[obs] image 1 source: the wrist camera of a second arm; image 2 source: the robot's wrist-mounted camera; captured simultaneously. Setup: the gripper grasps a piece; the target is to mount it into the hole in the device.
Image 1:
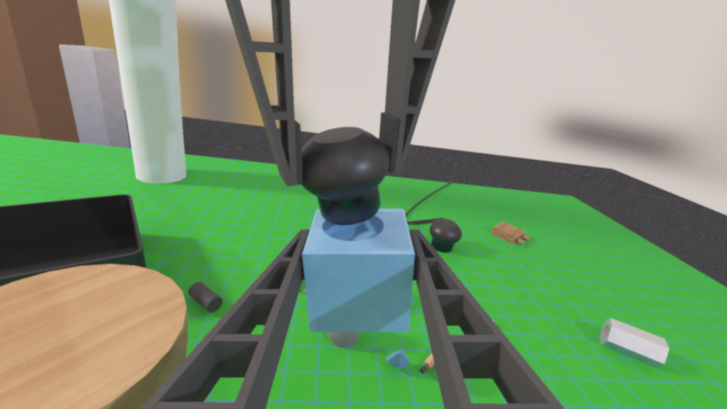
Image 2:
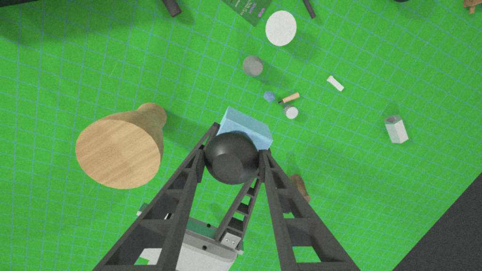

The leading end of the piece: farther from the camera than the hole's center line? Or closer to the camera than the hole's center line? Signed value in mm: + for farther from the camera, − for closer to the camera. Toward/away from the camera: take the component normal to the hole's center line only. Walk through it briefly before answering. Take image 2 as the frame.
Image 2: leading end at [237, 146], hole at [236, 145]
Image 1: leading end at [351, 209], hole at [353, 225]
Let g be the gap along the axis, d the offset away from image 2's camera, and s the offset to the right in image 2
s ≈ 0.1 mm
In image 2 it looks 0.3 mm out along the axis: 0.4 g + 0.92 d = 0.3
In image 1 it looks 7.3 mm out along the axis: 0.88 g - 0.45 d + 0.16 s = 7.3
Solving: g = 6.9 mm, d = -2.7 mm
Final answer: -2.7
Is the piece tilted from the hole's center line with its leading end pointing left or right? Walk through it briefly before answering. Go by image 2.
Leading end at [237, 146]
30 mm back along its center line: [229, 162]
If it were straight, that would be at [235, 162]
The difference has a component of 6.3 px left
At about 1.39 px/mm, that's 6.3 / 1.39 = 4.5 mm
Its back end leans asin(4.5 / 30) = 9° that way, so its leading end points right
Final answer: right
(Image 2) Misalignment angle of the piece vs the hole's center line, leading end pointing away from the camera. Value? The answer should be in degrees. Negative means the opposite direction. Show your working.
Leading end at [237, 146]
30 mm back along its center line: [229, 162]
If it were straight, that would be at [235, 162]
The difference has a component of 0.6 px farther from the camera
At about 1.24 px/mm, that's 0.6 / 1.24 = 0.5 mm
Its back end leans asin(0.5 / 30) = 1° that way, so its leading end points closer to the camera
Final answer: -1
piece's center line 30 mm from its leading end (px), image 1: [340, 149]
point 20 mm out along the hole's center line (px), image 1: [352, 186]
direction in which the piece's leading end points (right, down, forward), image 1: [0.14, 0.87, 0.48]
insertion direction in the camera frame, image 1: [0.00, 0.91, 0.42]
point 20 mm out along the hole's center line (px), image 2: [236, 155]
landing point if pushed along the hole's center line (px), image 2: [237, 143]
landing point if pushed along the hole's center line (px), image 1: [351, 222]
